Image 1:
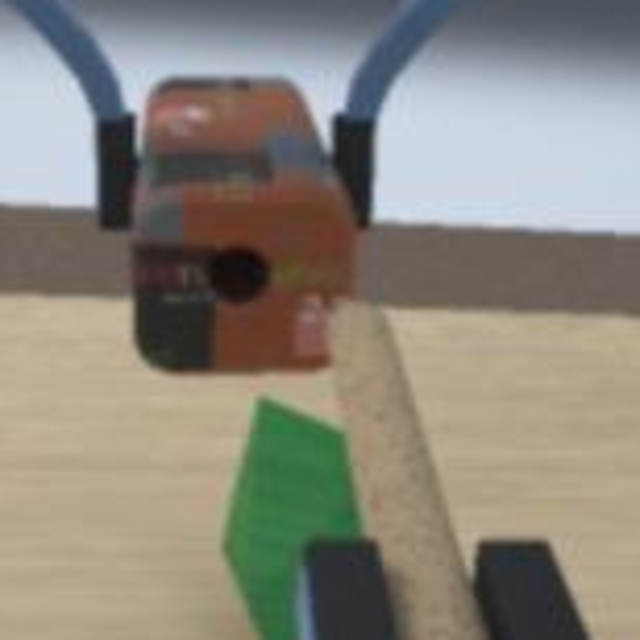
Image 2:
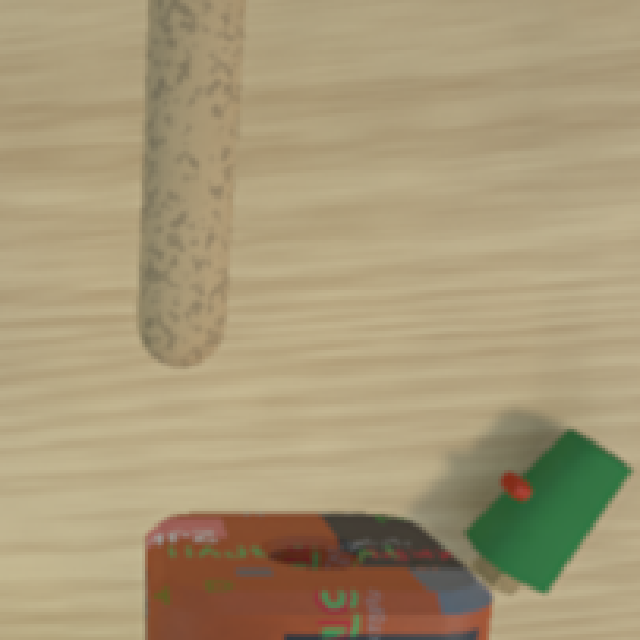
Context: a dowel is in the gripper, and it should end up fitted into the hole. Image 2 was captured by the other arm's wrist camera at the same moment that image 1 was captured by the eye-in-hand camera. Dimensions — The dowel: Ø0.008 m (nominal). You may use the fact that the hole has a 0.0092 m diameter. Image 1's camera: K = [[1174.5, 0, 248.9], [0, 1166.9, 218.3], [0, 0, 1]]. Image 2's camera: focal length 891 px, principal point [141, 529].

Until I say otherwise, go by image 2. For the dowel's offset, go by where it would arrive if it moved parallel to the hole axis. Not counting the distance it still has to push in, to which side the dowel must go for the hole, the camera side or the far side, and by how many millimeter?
To the far side, 3.6 mm.

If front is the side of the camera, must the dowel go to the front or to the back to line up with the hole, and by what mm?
To the back, 3.6 mm.

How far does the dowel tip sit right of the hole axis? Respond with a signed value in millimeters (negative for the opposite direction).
-13.6

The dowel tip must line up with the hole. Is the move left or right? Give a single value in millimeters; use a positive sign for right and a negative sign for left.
13.6
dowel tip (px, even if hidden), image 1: [355, 320]
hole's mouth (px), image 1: [238, 278]
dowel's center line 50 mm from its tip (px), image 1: [418, 569]
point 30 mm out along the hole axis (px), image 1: [250, 376]
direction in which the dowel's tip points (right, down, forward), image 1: [-0.02, -0.35, 0.94]
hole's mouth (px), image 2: [314, 551]
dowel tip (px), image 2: [179, 366]
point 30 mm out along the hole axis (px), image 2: [335, 234]
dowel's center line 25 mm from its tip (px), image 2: [193, 66]
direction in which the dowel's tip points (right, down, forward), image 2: [-0.04, 0.96, 0.27]
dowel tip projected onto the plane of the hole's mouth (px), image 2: [175, 556]
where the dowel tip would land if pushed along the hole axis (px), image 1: [337, 266]
